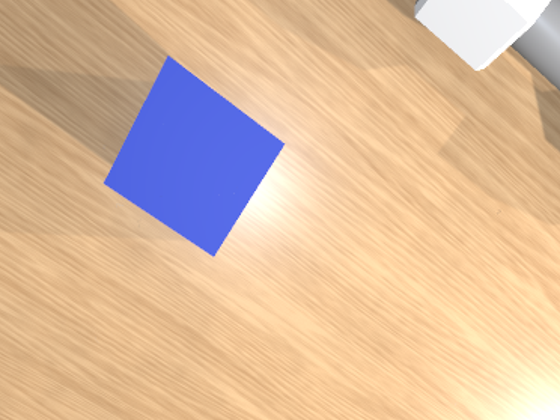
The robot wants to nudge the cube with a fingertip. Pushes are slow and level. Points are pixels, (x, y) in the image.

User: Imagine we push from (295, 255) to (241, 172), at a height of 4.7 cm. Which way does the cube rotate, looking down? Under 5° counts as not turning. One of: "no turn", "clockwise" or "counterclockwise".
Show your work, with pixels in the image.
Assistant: In the image, it goes mostly up.
The center of mass is at (200, 166).
The push's line passes right of the center of mass.
Pushing up, right of the center of mass, turns it counterclockwise.
Answer: counterclockwise
